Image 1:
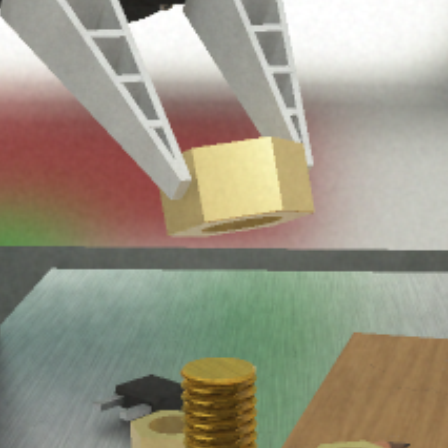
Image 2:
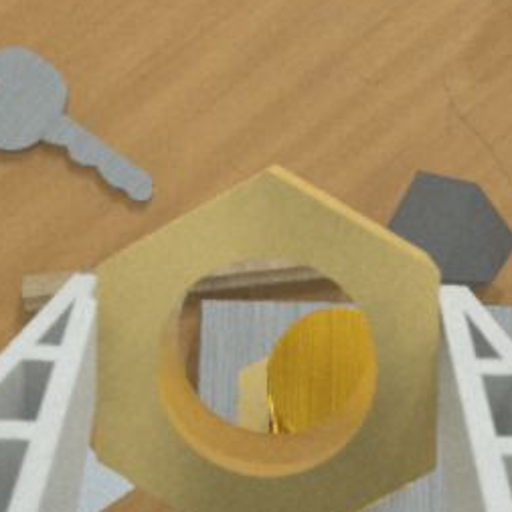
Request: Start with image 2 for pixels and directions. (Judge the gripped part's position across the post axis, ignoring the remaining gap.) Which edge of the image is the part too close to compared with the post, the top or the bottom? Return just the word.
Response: bottom
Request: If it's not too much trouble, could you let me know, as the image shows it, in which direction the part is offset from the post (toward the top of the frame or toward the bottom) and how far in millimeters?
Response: Toward the bottom of the frame, 1 mm
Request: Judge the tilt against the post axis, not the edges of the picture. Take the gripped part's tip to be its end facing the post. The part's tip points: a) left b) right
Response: b
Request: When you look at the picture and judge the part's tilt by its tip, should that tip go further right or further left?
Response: The tip should go further left.
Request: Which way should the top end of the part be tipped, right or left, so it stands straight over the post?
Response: It should be tipped right.
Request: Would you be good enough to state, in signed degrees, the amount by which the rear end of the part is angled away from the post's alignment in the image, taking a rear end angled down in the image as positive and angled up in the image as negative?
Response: +19°
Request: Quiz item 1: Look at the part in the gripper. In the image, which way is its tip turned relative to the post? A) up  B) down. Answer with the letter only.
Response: A
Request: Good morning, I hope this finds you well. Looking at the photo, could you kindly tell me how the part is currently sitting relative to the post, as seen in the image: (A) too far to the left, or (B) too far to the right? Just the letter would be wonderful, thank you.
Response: A
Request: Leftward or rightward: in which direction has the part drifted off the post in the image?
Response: Leftward
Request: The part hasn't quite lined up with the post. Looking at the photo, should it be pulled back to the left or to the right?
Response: It should be pulled back to the right.
